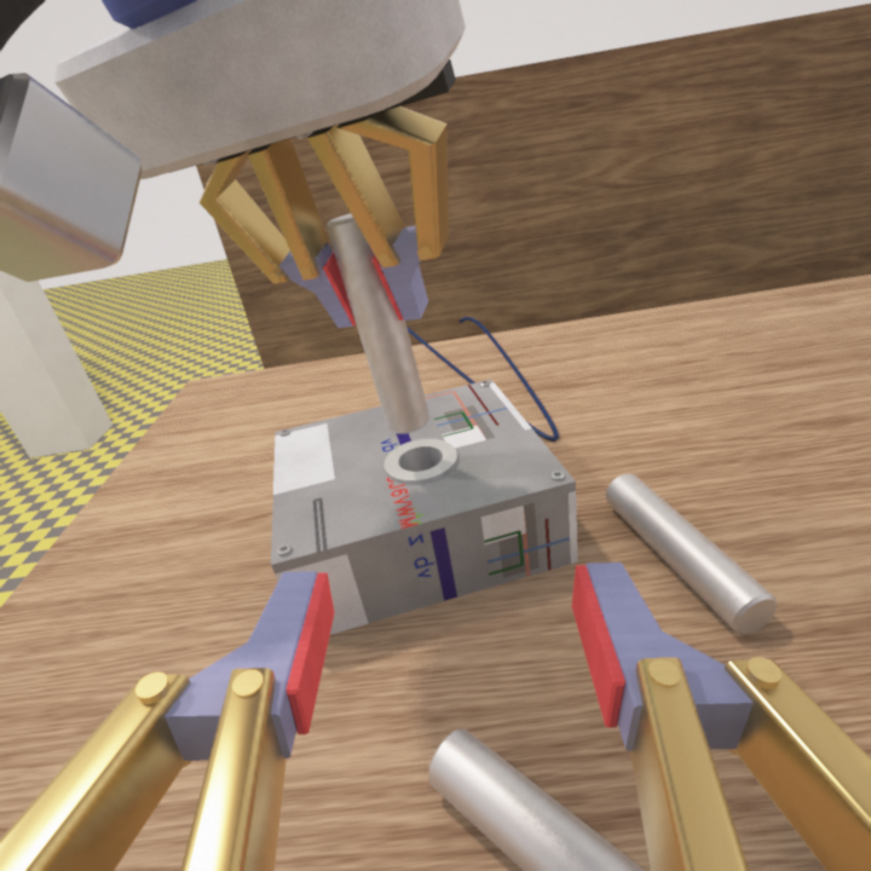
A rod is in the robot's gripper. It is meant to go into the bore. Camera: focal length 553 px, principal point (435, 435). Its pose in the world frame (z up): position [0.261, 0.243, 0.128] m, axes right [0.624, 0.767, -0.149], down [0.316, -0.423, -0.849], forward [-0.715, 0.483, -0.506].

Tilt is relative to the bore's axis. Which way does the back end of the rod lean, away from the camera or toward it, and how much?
Away from the camera, 3 degrees.
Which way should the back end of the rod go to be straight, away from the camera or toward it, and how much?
Toward the camera, 3 degrees.
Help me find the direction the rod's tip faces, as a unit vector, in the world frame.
[0.07, 0.04, -1.00]
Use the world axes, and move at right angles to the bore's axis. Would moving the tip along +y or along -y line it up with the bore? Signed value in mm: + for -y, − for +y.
-4.0
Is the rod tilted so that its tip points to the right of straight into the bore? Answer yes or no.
yes
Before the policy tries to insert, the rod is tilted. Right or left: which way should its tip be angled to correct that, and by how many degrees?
Left, 4 degrees
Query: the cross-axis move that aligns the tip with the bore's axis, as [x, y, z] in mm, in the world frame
[-3.1, 4.0, 0.0]
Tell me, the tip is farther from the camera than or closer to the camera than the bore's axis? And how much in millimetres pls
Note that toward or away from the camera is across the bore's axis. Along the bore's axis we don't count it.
4.7 mm closer
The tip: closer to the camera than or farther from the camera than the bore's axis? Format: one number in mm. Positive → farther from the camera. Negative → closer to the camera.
-4.7
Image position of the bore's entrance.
(420, 458)
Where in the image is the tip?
(409, 424)
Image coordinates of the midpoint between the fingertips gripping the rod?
(382, 314)
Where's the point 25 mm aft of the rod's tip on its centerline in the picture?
(395, 372)
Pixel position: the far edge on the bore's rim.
(418, 447)
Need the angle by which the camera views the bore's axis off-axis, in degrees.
58
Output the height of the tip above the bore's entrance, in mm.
21.7
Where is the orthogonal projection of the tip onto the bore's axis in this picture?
(412, 418)
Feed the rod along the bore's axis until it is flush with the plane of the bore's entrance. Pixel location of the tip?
(417, 464)
